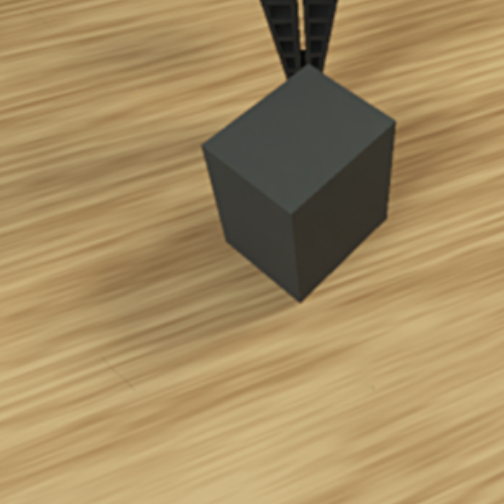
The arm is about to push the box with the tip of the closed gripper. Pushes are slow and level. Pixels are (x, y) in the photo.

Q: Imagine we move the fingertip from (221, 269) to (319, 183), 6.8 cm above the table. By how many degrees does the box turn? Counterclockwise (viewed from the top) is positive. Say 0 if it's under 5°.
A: 29
